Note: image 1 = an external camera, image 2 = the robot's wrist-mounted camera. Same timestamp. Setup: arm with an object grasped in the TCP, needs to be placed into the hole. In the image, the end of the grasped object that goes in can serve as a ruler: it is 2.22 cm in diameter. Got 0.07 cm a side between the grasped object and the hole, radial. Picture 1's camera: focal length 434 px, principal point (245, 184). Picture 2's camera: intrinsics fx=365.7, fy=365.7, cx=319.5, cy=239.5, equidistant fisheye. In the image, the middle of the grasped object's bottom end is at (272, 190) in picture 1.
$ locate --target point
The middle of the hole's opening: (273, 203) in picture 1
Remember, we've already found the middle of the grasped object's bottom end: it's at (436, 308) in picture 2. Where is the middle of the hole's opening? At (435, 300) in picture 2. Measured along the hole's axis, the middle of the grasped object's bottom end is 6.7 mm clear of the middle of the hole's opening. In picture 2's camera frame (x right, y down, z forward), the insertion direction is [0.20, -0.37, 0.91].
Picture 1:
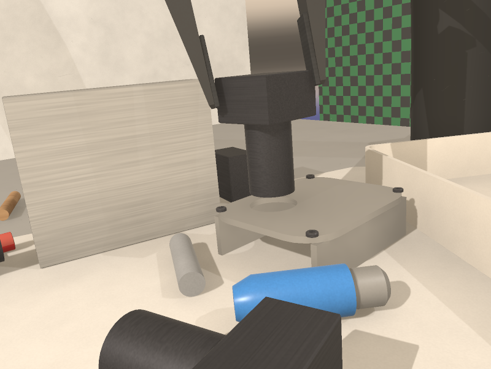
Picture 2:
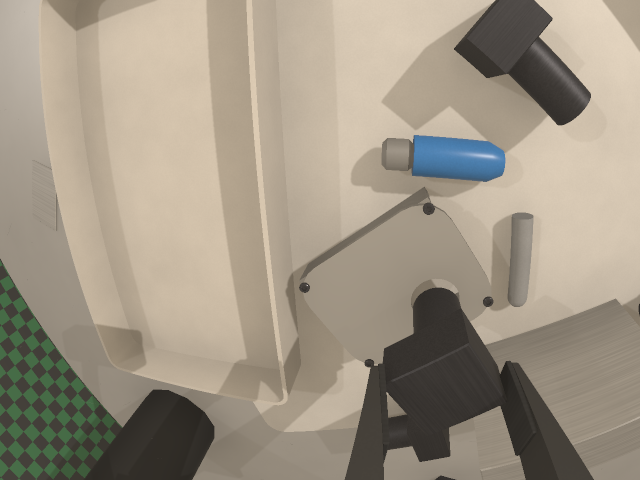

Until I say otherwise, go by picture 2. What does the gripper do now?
It's lined up and straight, so guide it straight in.
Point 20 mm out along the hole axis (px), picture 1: (270, 164)
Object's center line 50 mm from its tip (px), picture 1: (265, 86)
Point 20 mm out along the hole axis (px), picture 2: (438, 324)
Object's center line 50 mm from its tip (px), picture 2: (445, 384)
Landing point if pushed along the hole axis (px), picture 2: (435, 301)
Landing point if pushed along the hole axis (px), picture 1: (273, 203)
